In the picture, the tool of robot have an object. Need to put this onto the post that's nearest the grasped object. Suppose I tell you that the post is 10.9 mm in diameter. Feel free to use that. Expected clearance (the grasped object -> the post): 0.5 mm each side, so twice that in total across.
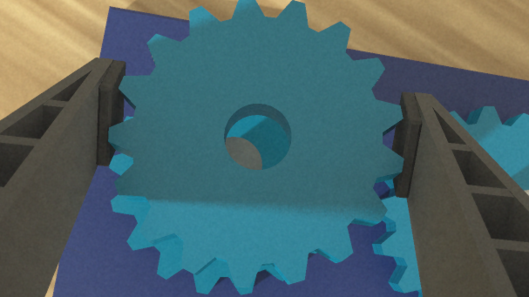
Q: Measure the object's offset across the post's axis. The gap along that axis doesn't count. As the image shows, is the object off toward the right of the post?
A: Yes

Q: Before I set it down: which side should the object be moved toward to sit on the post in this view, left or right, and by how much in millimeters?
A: Left, 4.3 millimeters

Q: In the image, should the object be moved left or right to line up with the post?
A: Left

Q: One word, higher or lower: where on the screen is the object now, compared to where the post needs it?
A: higher

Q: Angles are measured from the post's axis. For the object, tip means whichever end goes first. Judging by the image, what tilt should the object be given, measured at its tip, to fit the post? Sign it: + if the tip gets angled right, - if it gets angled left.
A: -3°

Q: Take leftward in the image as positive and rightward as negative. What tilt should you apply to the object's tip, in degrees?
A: 3°

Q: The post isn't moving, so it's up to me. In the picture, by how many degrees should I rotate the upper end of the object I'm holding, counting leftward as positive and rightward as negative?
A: -3°

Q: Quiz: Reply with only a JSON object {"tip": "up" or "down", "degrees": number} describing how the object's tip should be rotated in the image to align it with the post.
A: {"tip": "up", "degrees": 3}
